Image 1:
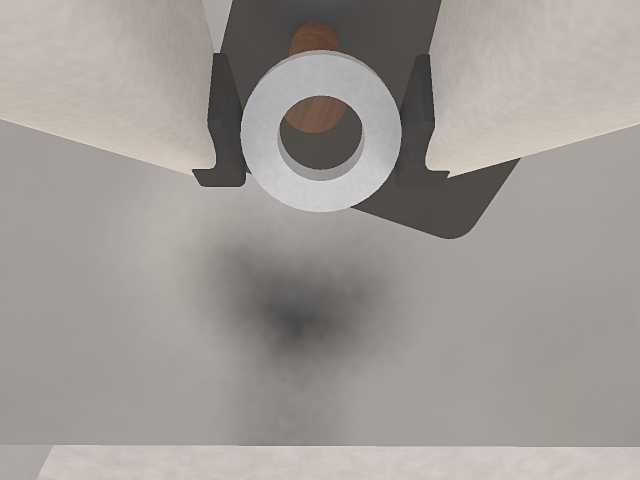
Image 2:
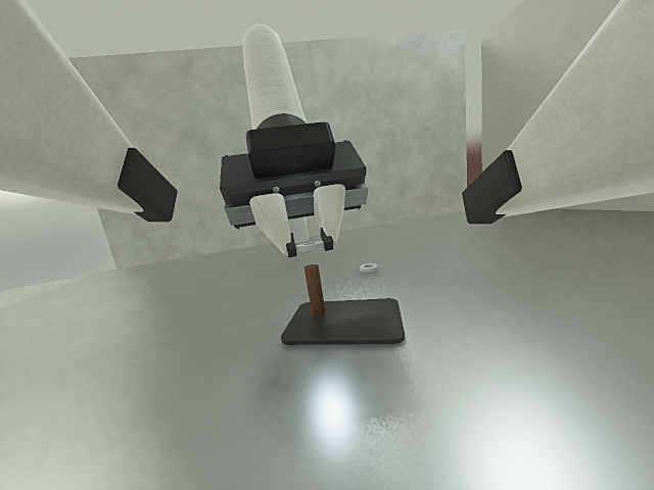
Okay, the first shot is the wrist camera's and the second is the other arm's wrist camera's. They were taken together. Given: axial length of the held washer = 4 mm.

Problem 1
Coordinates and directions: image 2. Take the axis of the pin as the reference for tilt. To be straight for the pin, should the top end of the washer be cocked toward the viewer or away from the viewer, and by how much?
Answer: Toward the viewer, 4.8°
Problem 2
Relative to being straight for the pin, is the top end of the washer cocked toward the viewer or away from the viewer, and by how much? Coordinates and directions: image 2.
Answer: Away from the viewer, 4.8°
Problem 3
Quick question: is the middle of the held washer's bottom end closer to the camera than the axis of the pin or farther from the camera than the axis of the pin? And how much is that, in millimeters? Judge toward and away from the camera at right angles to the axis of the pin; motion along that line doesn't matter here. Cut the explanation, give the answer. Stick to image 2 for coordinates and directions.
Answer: 0 mm
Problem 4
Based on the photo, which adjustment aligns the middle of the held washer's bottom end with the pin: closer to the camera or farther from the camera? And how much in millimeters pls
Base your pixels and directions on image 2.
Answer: 0 mm
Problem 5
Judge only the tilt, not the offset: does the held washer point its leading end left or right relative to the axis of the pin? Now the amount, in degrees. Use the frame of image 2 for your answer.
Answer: 0.2° right
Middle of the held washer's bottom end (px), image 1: [320, 130]
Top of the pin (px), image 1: [312, 100]
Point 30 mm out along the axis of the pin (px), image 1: [308, 189]
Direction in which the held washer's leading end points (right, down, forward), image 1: [0.00, -0.50, 0.87]
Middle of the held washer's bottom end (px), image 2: [310, 249]
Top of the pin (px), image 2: [311, 266]
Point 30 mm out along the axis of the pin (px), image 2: [304, 226]
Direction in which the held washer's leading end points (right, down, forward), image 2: [0.15, 0.98, 0.13]
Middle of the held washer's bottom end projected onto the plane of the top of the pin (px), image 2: [312, 266]
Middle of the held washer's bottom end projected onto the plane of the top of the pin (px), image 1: [321, 100]
